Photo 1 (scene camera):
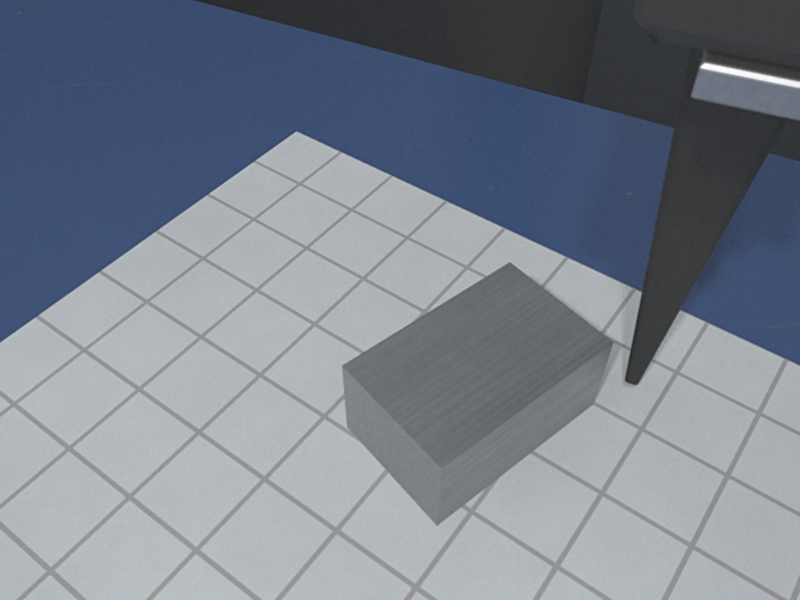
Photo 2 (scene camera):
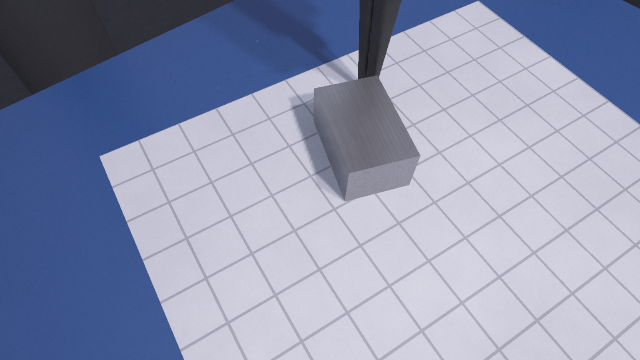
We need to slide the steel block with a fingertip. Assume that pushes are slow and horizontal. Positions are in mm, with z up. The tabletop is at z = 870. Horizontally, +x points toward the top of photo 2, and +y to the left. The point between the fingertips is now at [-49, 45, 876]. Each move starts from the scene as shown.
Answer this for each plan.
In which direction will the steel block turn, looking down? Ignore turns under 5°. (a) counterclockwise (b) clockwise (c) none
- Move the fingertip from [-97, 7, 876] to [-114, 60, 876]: b
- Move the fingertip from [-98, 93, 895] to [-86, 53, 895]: b
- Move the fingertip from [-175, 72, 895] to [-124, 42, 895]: a
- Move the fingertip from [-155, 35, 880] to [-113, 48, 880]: c
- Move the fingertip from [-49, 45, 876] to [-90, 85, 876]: a
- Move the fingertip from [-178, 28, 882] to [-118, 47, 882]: c
